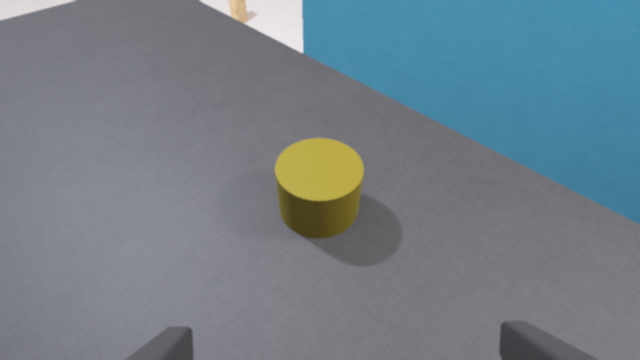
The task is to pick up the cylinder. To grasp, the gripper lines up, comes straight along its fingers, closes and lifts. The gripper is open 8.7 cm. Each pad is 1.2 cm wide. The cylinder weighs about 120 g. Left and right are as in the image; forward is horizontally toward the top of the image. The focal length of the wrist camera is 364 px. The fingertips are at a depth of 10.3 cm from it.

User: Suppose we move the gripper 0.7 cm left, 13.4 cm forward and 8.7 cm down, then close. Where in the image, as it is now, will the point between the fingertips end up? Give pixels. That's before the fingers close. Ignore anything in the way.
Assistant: (319, 190)

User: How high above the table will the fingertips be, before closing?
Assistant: 3.0 cm

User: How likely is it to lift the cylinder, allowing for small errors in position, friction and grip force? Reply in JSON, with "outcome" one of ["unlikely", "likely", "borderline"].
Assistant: {"outcome": "likely"}
